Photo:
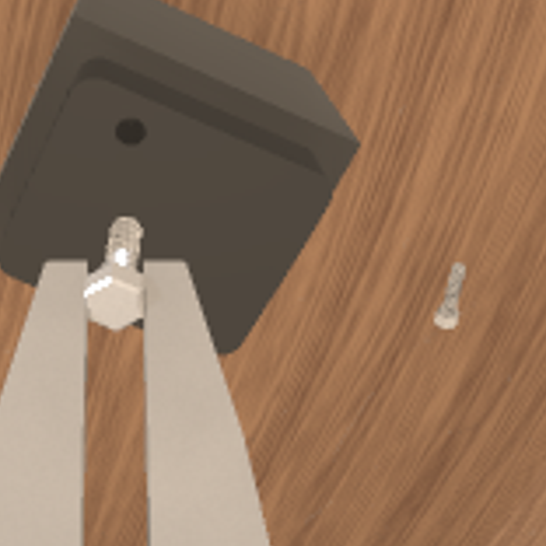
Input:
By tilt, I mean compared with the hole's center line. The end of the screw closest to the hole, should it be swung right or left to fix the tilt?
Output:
It should be swung left.

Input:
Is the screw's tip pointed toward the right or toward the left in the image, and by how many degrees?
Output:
Toward the right, 3°

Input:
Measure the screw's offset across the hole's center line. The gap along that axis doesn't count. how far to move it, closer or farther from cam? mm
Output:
closer, 5 mm

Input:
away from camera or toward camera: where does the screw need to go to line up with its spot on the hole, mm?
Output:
toward camera, 5 mm

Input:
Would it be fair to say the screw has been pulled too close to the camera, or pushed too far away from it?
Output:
pushed
